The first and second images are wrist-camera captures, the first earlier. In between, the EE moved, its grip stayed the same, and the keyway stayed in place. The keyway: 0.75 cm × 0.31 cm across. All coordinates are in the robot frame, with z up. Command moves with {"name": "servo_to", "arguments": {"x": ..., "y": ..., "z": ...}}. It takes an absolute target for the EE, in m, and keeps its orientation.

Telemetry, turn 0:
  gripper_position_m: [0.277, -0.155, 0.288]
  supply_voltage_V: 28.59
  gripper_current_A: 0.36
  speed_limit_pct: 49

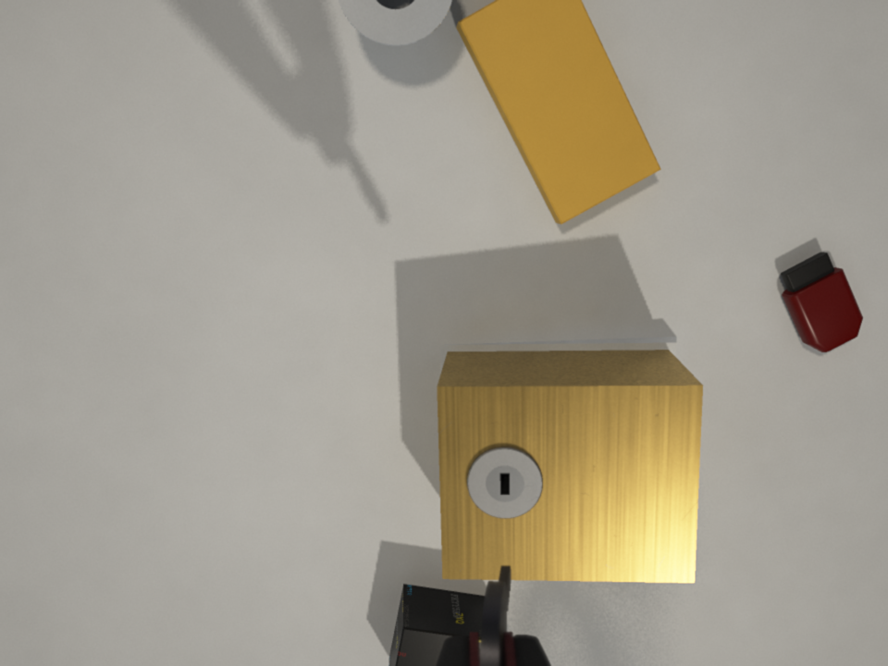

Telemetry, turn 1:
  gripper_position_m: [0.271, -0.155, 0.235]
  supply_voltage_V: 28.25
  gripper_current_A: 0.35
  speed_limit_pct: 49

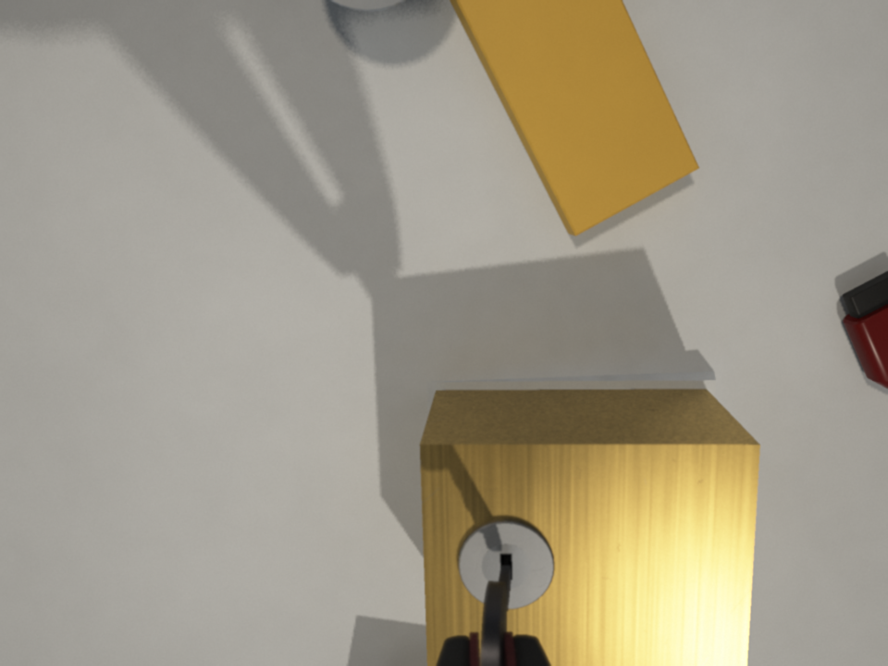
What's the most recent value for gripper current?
0.35 A

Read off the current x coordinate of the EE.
0.271 m

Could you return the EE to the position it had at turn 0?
{"name": "servo_to", "arguments": {"x": 0.277, "y": -0.155, "z": 0.288}}
